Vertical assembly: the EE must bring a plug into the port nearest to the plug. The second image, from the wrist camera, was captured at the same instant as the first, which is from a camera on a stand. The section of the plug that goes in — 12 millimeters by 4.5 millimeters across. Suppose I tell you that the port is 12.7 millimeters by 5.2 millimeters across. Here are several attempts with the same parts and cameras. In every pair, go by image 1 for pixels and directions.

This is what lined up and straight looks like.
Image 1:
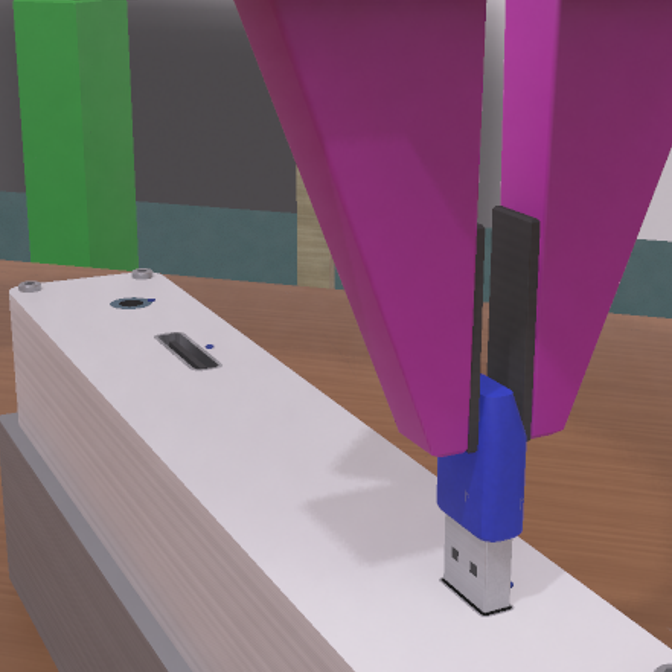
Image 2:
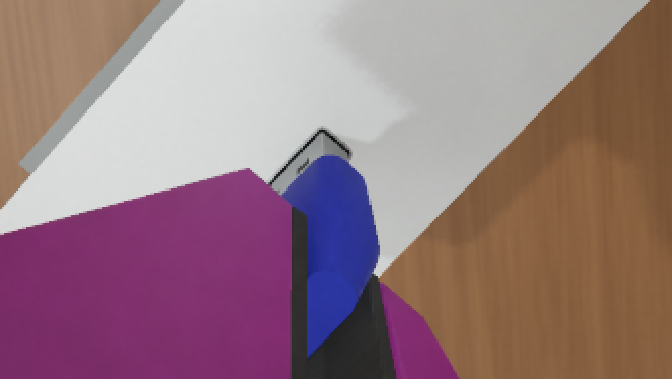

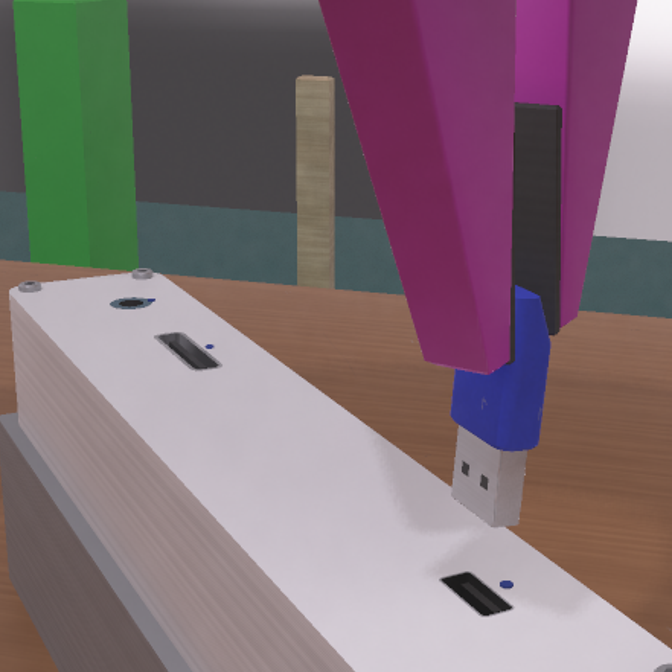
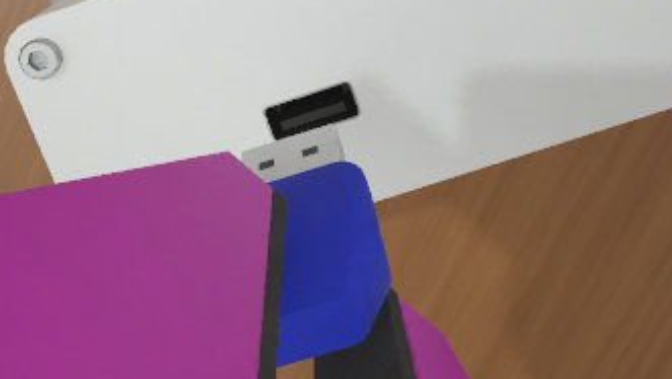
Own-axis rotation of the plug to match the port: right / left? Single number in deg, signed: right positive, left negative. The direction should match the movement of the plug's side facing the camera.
1
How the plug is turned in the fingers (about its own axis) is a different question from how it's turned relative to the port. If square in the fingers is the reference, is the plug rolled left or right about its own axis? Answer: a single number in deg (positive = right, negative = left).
-30
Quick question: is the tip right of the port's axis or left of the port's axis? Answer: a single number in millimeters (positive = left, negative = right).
-0.8
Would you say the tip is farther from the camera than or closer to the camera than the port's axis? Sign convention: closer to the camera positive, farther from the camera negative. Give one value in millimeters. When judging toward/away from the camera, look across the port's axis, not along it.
2.5
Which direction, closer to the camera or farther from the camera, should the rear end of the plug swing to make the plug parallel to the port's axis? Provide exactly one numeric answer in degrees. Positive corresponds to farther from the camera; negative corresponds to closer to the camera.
-3
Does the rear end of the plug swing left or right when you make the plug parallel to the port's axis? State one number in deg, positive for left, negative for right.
4

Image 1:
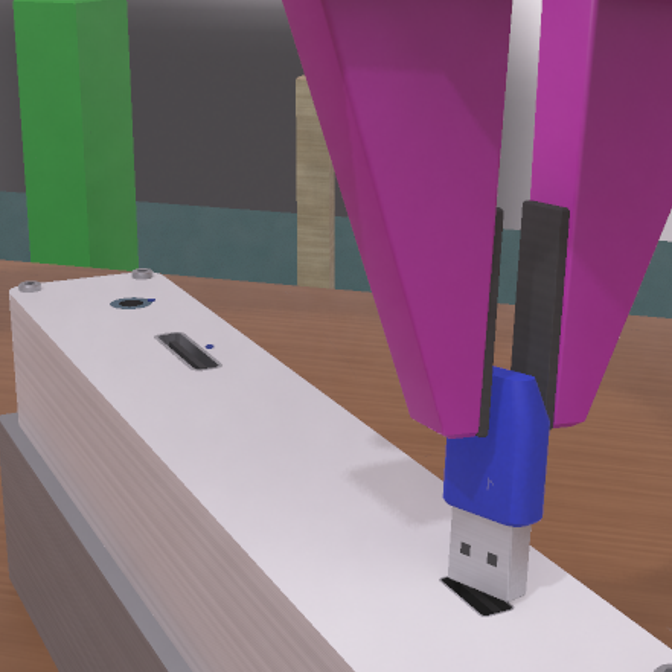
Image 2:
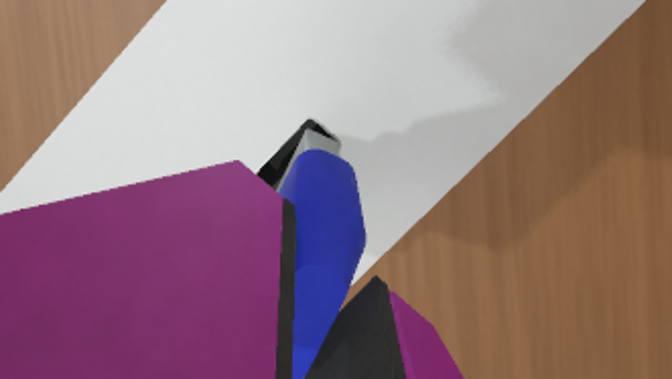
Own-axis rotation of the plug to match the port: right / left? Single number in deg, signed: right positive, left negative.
-17
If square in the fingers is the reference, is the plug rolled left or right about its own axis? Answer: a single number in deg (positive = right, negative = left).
17
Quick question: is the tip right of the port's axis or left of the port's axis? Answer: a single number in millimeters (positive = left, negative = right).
-1.5
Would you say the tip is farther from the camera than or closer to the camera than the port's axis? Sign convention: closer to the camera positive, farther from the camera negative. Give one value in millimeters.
-1.1
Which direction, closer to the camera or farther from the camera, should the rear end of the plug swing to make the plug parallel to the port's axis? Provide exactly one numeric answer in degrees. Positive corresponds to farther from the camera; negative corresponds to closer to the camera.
-6
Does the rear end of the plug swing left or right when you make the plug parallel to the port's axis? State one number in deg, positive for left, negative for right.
2

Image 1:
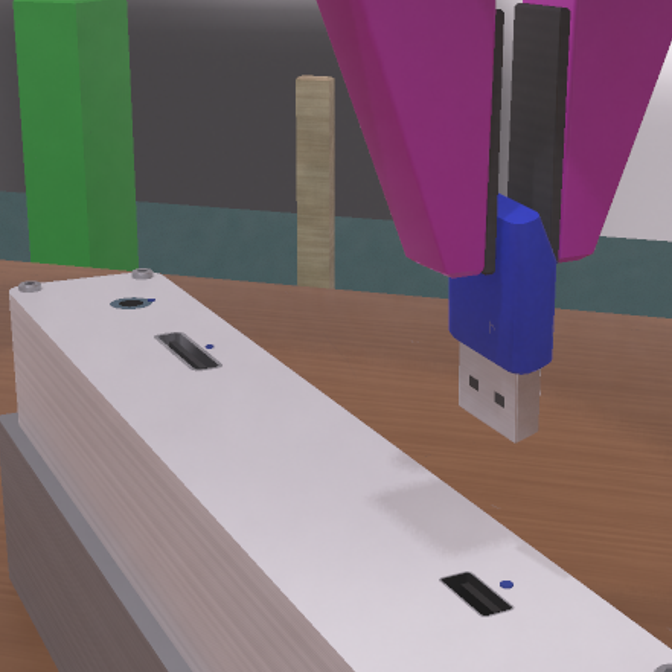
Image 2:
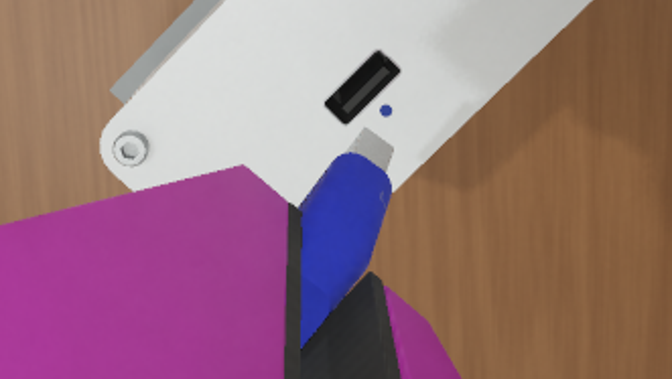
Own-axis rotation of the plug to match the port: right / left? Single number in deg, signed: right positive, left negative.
-10
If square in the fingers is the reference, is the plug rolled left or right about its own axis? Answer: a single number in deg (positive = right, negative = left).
9
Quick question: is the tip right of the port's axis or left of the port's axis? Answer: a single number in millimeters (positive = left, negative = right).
-2.3
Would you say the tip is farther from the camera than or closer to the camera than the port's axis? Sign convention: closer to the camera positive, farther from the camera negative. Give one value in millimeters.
3.8
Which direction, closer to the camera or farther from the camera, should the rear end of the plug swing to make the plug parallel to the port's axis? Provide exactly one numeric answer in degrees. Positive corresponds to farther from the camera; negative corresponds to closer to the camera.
14
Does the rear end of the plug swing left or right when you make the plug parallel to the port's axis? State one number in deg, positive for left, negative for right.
-1

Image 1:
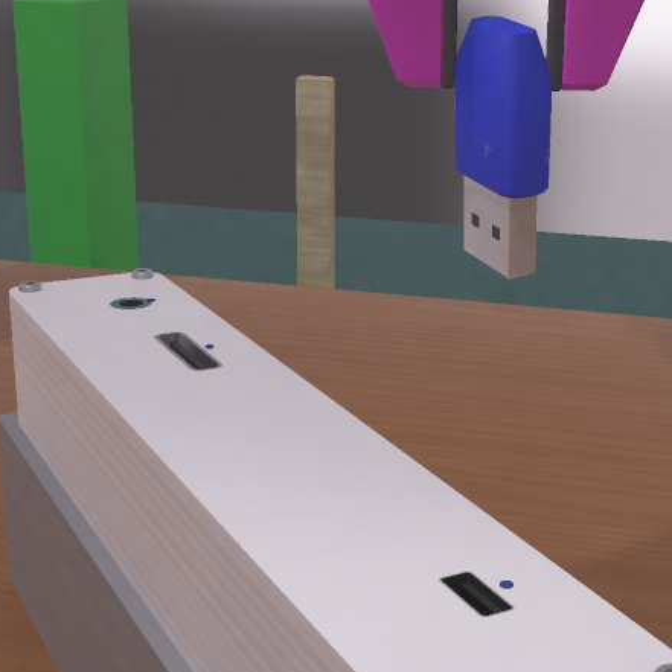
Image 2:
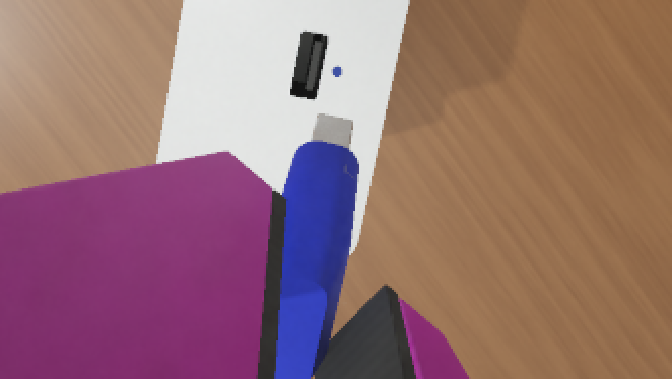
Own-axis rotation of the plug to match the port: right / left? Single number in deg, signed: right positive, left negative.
0
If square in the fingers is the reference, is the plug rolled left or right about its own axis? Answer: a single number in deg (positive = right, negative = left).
31
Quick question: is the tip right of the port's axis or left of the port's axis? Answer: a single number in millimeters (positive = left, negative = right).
-1.6
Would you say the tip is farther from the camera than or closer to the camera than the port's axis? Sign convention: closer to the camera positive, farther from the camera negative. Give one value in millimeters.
-1.3
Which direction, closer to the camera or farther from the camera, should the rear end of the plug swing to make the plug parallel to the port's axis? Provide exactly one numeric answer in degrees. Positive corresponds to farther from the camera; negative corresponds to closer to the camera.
9
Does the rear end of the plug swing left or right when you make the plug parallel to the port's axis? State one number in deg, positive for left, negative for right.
-1
